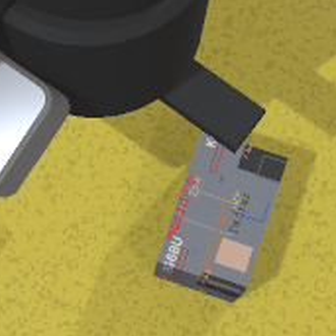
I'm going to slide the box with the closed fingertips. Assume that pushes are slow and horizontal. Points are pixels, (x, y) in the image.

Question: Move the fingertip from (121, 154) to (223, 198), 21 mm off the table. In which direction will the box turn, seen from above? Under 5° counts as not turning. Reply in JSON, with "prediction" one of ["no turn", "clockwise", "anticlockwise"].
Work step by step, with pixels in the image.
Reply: In the image, it goes mostly right.
The center of mass is at (217, 219).
The push's line passes above the center of mass.
Pushing right, above the center of mass, turns it clockwise.
Answer: {"prediction": "clockwise"}
